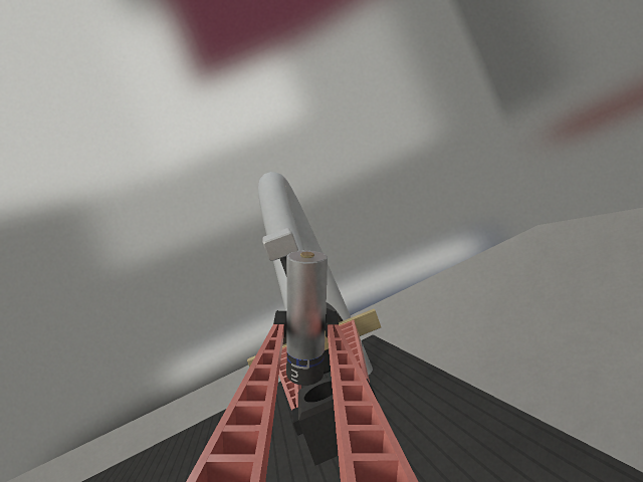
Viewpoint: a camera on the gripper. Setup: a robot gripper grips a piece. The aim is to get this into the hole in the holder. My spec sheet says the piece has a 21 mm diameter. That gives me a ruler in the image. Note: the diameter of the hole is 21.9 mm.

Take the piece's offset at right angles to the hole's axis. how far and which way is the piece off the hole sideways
5 mm left
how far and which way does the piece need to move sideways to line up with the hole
5 mm right
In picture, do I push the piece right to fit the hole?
Yes
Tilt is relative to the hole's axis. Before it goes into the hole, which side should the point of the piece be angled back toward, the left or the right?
It should be angled back toward the right.
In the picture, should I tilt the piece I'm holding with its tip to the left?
No
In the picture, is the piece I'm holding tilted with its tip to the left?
Yes
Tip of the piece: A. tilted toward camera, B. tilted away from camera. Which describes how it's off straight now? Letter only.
B
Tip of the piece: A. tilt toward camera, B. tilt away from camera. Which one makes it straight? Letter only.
A
